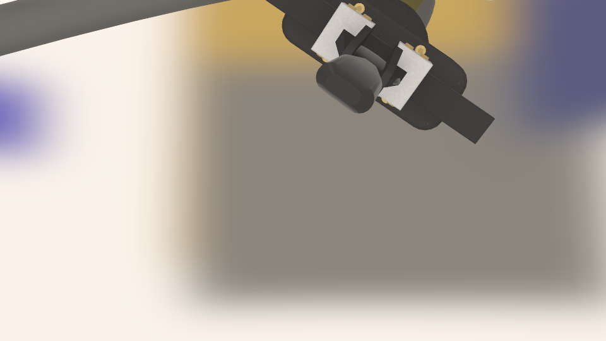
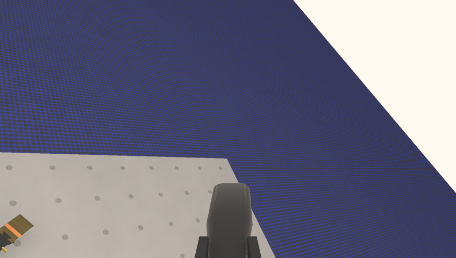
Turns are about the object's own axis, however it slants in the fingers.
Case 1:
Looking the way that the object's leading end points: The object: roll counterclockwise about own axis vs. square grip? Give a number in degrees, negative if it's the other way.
2
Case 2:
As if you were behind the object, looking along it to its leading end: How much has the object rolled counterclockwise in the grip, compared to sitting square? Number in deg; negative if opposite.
2
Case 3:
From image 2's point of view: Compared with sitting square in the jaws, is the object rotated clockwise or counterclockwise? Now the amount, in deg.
Counterclockwise, 2°
